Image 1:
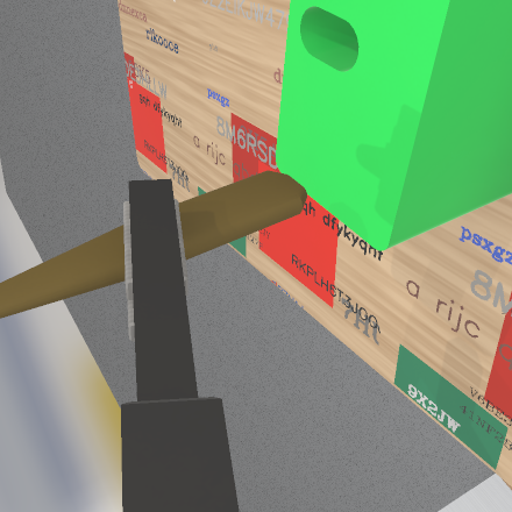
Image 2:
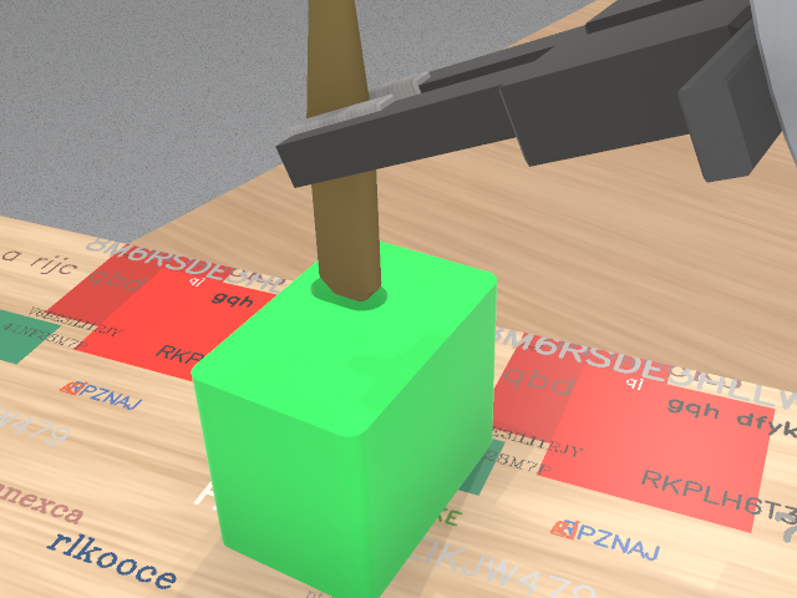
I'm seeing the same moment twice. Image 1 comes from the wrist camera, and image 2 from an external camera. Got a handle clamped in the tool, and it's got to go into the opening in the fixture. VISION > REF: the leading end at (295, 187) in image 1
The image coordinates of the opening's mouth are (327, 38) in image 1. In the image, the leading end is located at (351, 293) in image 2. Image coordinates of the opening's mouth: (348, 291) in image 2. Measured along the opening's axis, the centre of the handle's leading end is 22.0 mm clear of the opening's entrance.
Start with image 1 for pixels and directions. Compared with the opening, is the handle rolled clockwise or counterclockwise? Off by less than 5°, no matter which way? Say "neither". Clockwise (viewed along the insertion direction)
neither

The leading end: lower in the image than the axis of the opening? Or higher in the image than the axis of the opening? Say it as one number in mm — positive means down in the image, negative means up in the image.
33.1

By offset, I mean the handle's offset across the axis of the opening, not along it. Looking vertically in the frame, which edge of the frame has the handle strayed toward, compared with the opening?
The bottom edge

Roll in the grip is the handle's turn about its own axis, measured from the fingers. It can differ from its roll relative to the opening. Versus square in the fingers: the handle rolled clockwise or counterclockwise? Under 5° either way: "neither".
neither
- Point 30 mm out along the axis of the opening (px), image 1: (229, 66)
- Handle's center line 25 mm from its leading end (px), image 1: (210, 219)
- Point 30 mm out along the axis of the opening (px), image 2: (342, 195)
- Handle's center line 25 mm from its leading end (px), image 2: (344, 200)
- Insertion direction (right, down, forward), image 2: [0.03, 0.82, 0.57]
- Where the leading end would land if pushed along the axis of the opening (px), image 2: (356, 367)
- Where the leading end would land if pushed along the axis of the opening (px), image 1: (362, 161)
